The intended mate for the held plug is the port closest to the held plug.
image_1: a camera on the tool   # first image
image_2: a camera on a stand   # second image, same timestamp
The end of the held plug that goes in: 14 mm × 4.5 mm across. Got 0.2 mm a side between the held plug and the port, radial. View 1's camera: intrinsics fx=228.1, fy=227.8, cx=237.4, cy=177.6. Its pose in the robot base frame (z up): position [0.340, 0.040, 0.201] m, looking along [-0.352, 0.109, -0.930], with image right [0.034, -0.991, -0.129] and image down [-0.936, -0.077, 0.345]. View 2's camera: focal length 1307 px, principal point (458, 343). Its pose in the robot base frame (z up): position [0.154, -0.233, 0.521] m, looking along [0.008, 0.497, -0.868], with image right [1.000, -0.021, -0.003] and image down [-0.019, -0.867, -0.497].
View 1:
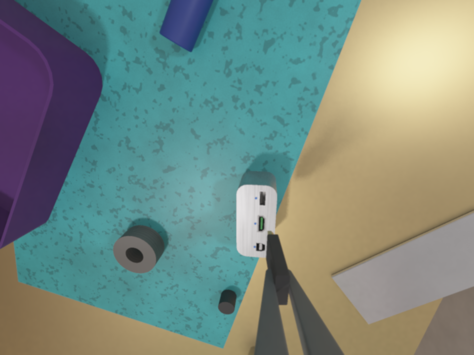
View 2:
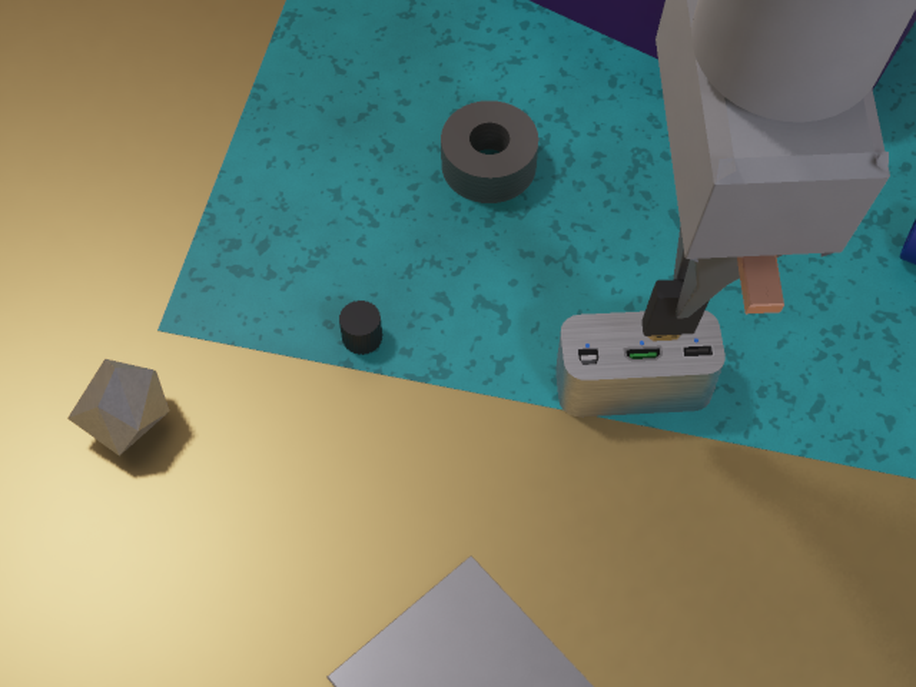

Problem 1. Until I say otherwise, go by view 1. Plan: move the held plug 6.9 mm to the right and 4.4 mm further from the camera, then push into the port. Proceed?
No. That move goes the wrong way. Tilt the held plug's rear end 7° to the left, pivoting on its tip. Move the held plug 6.9 mm to the left and 4.4 mm further from the camera. Then slide it straight in.
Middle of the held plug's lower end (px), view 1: (270, 238)
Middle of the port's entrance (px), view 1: (261, 223)
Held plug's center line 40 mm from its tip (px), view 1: (279, 281)
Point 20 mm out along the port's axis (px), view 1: (260, 238)
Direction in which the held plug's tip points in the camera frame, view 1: [0.00, -0.34, 0.94]
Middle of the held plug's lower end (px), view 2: (664, 335)
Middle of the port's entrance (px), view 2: (643, 353)
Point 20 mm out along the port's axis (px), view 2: (649, 330)
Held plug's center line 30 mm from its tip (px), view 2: (676, 305)
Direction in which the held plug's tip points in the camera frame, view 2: [-0.01, 0.38, 0.92]
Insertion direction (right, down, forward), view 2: [0.00, 0.50, 0.87]
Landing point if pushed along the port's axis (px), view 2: (655, 367)
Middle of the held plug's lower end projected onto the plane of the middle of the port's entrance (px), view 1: (270, 219)
